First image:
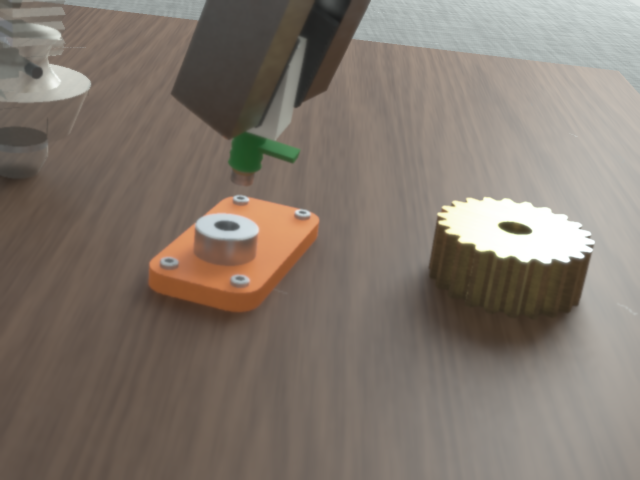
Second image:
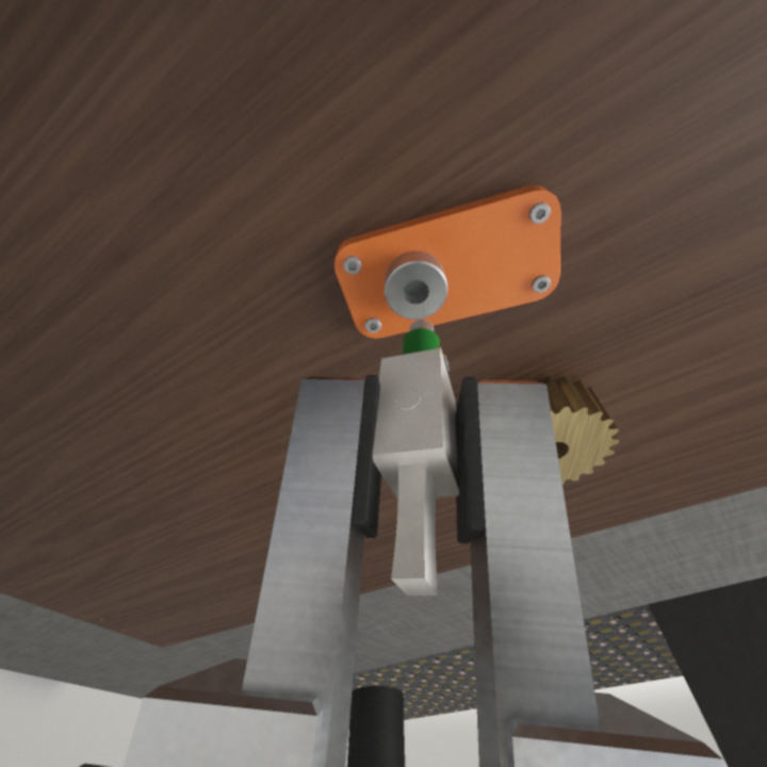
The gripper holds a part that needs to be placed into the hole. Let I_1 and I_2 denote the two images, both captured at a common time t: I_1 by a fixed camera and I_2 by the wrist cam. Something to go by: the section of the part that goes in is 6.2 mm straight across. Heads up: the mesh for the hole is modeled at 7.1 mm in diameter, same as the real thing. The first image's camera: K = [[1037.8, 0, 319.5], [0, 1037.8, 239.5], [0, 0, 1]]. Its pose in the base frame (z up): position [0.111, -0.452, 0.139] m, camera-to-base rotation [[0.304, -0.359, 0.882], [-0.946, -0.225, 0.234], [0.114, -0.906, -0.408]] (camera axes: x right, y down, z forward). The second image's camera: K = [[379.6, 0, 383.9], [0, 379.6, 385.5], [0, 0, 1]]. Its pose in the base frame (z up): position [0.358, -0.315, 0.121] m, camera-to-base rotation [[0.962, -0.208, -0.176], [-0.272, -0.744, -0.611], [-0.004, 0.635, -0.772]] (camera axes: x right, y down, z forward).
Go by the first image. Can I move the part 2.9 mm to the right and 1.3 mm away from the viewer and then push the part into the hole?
Not yet. That move goes the wrong way. Tilt the part's tail end 4° to the left and 9° away from the viewer, pivoting on its tip. Shift the part 2.9 mm to the left and 1.3 mm away from the viewer. Then push it straight in.
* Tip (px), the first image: (241, 180)
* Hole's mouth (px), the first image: (227, 225)
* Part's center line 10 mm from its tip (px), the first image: (247, 147)
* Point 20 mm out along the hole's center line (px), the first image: (232, 156)
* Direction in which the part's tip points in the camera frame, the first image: [-0.19, 0.82, 0.53]
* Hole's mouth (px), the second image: (416, 292)
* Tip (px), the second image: (421, 329)
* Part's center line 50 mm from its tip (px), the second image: (416, 526)
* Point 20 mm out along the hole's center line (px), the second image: (421, 330)
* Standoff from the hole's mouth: 14.0 mm
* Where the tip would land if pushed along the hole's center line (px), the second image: (417, 302)
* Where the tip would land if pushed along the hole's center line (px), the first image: (237, 228)
